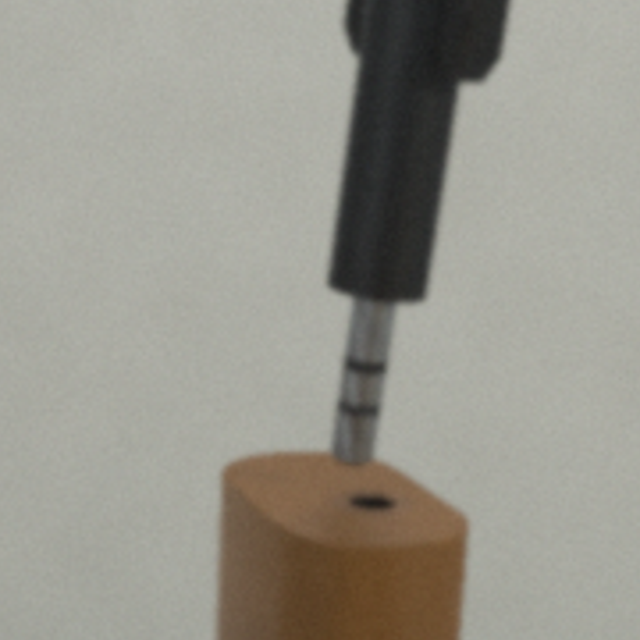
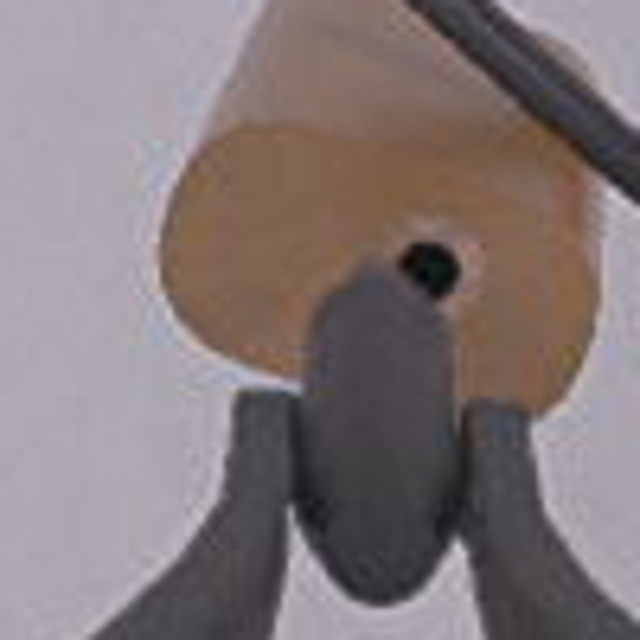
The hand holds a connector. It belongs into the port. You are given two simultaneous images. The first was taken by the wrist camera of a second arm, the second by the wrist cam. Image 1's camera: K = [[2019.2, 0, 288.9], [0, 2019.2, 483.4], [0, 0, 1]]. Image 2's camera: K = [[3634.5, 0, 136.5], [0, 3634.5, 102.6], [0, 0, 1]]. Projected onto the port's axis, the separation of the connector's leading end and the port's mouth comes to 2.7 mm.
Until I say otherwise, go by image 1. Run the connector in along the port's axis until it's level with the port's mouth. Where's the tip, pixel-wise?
[348, 494]
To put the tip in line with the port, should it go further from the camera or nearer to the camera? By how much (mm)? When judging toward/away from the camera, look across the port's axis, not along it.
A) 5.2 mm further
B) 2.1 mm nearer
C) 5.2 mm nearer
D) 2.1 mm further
B
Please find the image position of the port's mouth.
[372, 503]
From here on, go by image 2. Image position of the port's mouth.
[428, 270]
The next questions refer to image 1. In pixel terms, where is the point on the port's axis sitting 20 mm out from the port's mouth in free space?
[387, 252]
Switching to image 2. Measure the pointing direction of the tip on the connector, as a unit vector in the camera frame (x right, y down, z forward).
[0.06, -0.19, 0.98]
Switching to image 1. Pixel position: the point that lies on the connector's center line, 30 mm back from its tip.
[407, 83]
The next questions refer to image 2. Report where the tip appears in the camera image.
[375, 283]
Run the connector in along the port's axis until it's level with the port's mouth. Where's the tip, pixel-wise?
[378, 269]
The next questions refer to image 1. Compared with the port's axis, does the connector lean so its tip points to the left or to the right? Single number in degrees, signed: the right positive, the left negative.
-5
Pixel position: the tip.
[350, 461]
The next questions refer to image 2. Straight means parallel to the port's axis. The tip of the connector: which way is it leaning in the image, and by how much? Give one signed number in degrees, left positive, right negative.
4°
